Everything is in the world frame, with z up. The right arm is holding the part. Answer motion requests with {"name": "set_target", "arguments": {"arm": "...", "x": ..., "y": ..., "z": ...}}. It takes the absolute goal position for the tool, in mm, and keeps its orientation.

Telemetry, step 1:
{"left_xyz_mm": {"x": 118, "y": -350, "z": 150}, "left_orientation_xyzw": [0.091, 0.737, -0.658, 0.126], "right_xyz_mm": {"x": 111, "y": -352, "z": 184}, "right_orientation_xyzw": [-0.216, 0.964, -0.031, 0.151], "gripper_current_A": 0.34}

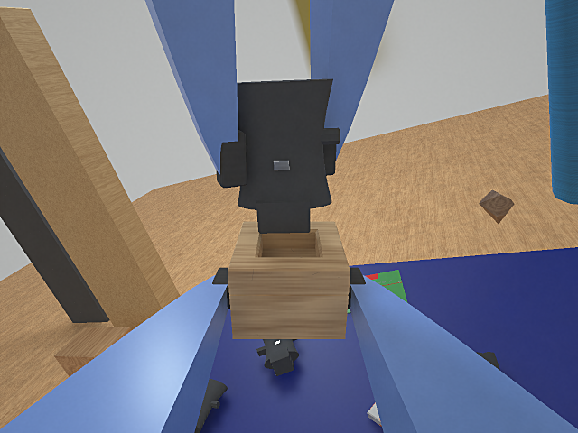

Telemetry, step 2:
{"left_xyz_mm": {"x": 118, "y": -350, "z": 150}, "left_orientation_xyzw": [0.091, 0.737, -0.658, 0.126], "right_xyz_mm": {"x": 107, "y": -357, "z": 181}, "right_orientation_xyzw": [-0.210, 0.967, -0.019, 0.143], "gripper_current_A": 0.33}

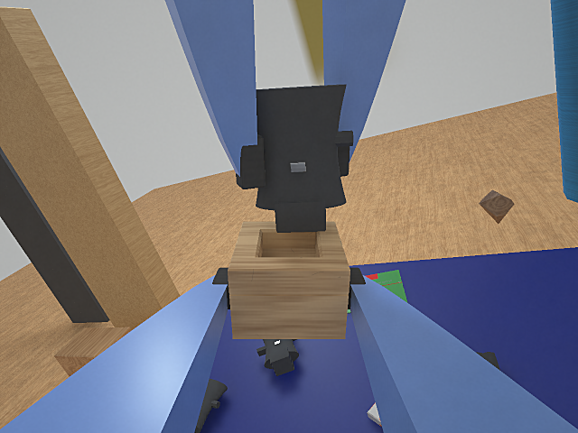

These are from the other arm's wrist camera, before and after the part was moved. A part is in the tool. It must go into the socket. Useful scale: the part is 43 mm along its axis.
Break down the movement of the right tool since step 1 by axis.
{"x": -4, "y": -5, "z": -3}
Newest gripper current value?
0.33 A
